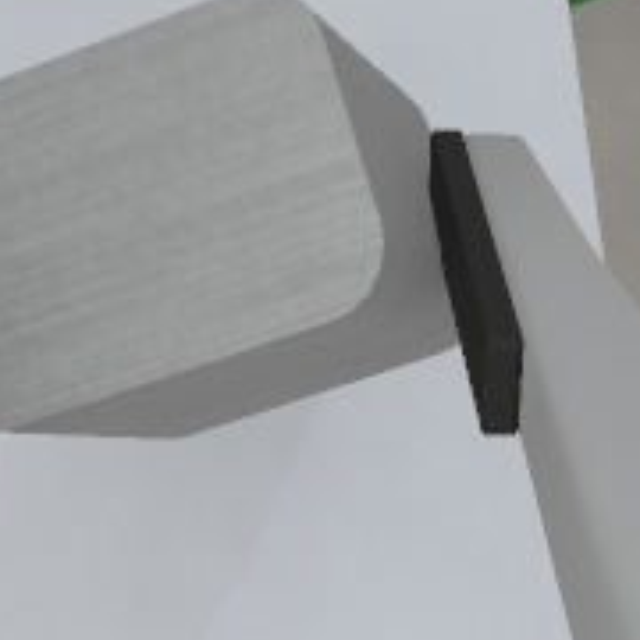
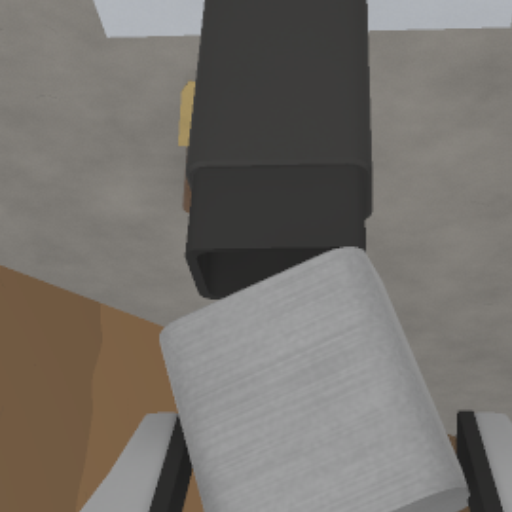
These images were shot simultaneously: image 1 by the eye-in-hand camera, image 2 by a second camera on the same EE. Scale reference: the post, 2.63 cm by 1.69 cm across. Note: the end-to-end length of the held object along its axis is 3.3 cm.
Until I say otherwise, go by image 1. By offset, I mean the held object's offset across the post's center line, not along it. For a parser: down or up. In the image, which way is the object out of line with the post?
down

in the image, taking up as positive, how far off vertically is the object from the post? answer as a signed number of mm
-4 mm

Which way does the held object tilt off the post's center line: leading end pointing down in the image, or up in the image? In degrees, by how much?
Down, 1°

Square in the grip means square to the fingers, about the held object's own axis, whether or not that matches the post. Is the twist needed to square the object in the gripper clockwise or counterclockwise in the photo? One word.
clockwise

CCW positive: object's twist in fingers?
+15°

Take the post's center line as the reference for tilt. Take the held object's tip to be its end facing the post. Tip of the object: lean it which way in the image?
Left

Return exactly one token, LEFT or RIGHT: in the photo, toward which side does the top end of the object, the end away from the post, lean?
LEFT

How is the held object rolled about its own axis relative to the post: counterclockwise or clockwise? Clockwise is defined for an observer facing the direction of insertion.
Counterclockwise

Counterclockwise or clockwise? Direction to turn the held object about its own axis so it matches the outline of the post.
Clockwise

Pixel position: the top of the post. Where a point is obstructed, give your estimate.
(268, 220)

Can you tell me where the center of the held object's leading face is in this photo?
(274, 257)

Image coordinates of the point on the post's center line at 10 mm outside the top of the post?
(274, 206)

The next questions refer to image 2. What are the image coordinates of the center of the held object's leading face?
(275, 308)

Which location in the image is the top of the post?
(278, 274)

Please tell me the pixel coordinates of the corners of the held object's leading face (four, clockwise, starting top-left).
(146, 331), (356, 237), (387, 289), (205, 369)

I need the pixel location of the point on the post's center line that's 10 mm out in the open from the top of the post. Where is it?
(276, 337)

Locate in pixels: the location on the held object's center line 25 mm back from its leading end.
(334, 480)

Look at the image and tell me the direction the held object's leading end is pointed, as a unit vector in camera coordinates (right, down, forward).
[-0.33, -0.80, 0.50]

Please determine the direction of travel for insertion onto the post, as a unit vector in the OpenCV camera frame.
[0.00, -0.83, 0.55]

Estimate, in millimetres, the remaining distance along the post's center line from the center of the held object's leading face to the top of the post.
7 mm

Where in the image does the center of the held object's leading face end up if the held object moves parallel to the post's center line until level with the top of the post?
(276, 263)

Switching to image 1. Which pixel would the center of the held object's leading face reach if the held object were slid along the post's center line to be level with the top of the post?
(270, 265)
